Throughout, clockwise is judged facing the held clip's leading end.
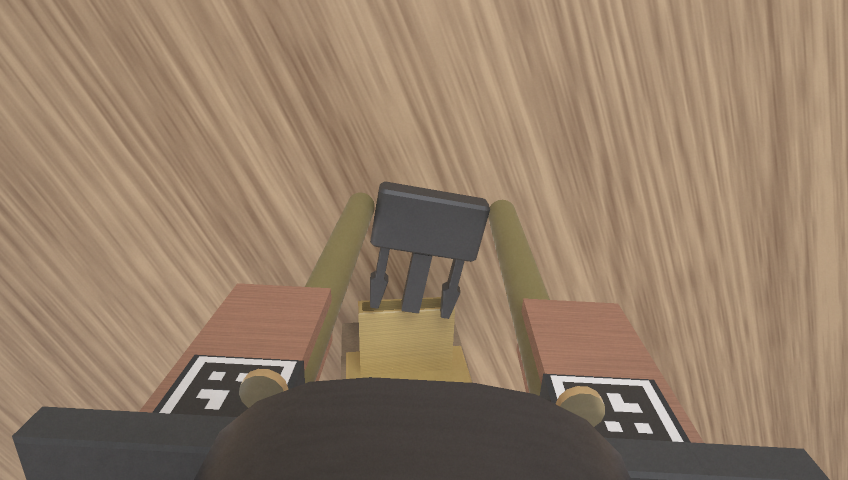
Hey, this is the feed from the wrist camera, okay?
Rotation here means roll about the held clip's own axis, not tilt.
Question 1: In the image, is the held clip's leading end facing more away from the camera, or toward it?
away
